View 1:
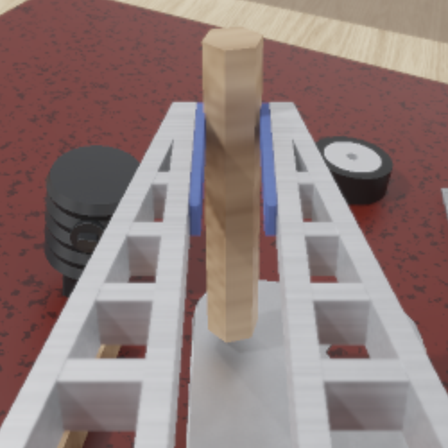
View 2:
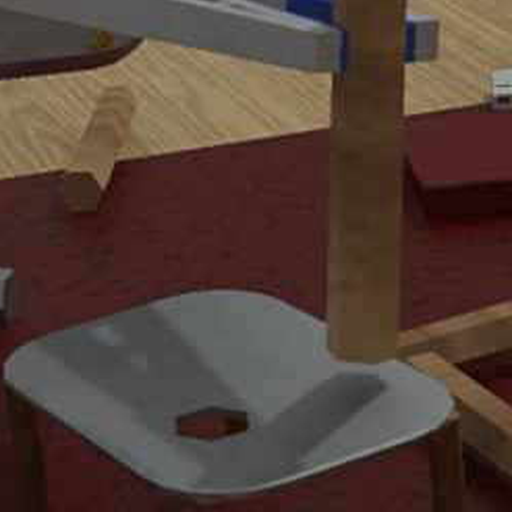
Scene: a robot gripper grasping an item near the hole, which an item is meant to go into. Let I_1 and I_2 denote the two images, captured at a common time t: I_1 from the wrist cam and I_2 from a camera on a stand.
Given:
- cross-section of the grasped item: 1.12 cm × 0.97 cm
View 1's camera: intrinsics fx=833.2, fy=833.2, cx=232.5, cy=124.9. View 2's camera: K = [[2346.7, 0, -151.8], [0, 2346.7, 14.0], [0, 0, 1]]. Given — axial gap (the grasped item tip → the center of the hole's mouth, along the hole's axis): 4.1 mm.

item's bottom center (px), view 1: (232, 324)
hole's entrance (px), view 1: (354, 355)
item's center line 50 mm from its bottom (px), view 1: (232, 122)
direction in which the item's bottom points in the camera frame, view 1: [0.00, 0.87, 0.49]
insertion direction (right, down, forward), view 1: [-0.13, 0.87, 0.47]
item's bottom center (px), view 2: (361, 353)
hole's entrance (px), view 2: (211, 423)
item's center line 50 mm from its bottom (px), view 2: (368, 41)
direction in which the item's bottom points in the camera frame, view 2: [0.02, 0.98, 0.18]
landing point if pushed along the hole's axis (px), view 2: (363, 377)
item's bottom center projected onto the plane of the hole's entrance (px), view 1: (230, 339)
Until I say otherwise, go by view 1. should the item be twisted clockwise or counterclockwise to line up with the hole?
clockwise
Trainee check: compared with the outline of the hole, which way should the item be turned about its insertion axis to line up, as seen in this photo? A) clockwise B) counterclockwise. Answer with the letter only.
A
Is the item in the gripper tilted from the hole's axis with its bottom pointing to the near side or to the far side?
far side
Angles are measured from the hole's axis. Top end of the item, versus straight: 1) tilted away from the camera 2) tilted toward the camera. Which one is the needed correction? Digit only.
1
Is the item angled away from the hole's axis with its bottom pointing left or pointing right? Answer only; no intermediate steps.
right
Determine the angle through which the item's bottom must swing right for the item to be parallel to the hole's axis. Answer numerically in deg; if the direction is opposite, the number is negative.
-7
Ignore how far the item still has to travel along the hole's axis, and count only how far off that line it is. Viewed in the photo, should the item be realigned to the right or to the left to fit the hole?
Right
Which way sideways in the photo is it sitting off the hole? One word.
left
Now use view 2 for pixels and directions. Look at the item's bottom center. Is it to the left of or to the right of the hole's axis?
right
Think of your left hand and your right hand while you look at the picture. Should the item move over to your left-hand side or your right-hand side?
It should move over to the left-hand side.
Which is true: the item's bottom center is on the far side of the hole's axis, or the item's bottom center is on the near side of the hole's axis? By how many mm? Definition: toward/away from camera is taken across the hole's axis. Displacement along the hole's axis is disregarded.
far side, 13.2 mm
